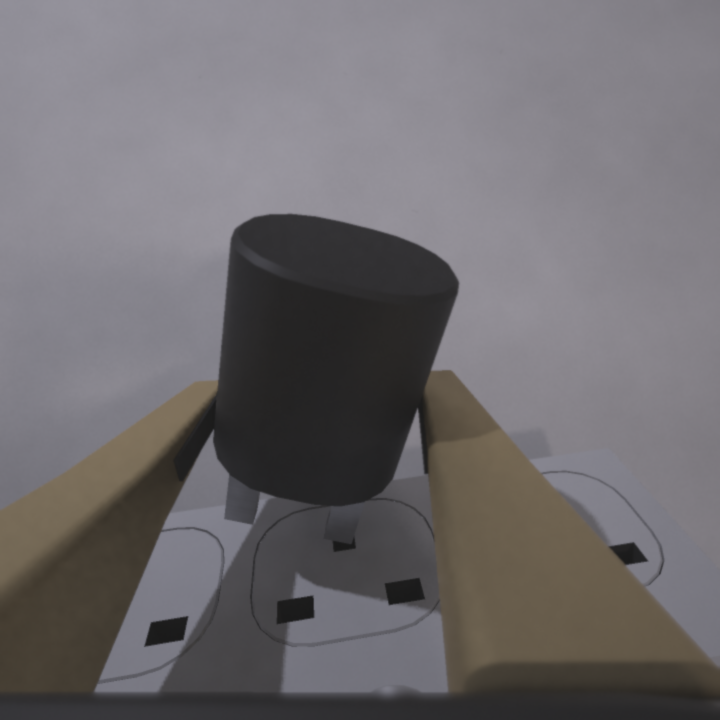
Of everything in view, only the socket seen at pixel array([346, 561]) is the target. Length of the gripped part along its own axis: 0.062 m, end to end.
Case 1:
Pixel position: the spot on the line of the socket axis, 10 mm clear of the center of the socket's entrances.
(341, 528)
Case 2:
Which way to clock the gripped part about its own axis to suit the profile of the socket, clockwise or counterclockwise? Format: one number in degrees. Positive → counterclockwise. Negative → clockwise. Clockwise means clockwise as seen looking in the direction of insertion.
10.3
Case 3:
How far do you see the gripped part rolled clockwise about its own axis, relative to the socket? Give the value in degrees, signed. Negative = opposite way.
10.3
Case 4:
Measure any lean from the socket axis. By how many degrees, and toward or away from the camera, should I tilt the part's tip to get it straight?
6.2 degrees, toward the camera.
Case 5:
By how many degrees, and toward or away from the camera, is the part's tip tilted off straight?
6.2 degrees, away from the camera.
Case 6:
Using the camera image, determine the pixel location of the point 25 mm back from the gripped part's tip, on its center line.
(314, 412)
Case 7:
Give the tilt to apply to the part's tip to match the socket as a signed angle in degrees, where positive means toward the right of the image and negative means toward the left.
+16.3°
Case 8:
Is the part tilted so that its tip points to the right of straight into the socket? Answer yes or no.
no
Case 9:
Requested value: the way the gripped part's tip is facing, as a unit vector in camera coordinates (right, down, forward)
[-0.22, 0.83, 0.50]
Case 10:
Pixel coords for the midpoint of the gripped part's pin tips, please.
(297, 494)
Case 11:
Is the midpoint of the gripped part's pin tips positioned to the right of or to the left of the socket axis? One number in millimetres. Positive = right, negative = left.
-8
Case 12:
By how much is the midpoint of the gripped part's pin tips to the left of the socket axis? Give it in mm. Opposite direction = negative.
8
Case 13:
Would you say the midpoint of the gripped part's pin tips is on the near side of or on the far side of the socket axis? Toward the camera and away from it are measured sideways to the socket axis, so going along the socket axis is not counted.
far side
